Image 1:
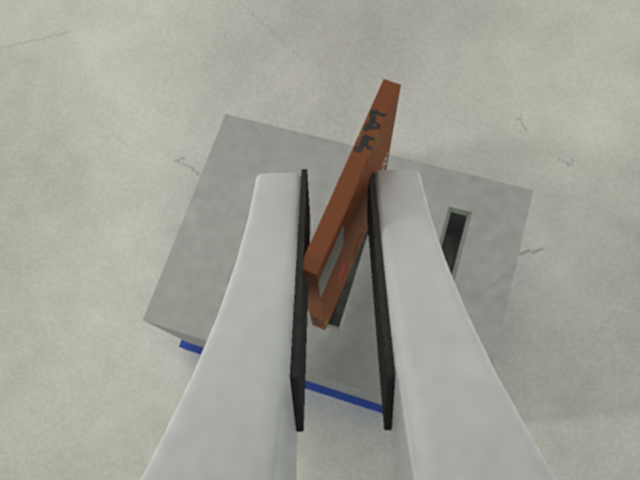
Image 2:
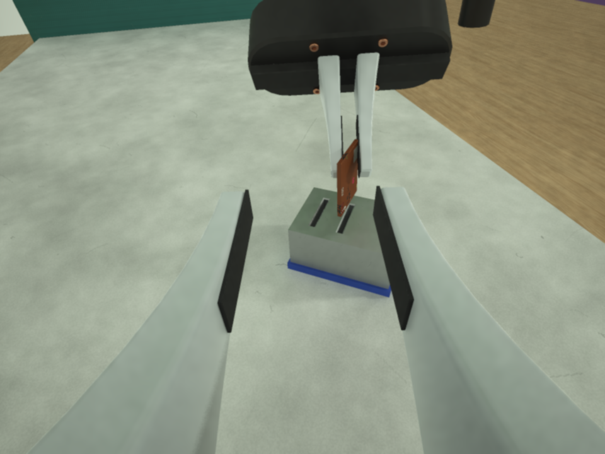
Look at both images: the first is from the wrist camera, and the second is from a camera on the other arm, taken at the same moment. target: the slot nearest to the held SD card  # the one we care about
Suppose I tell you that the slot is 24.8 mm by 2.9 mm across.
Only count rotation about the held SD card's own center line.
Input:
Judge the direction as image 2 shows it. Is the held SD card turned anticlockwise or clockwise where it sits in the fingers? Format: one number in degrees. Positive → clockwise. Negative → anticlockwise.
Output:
+24

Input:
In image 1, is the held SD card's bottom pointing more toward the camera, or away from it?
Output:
Away

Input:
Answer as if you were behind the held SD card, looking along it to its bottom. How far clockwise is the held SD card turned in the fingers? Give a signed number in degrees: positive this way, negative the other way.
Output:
+24

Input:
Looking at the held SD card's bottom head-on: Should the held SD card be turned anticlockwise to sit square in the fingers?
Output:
No
